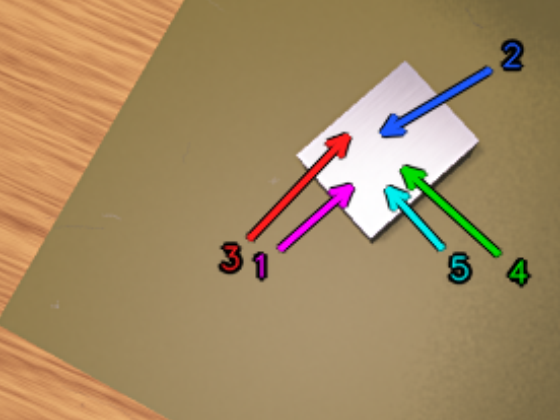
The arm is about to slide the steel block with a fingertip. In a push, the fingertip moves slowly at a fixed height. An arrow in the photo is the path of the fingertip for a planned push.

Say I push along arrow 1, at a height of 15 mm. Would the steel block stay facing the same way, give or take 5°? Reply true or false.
true
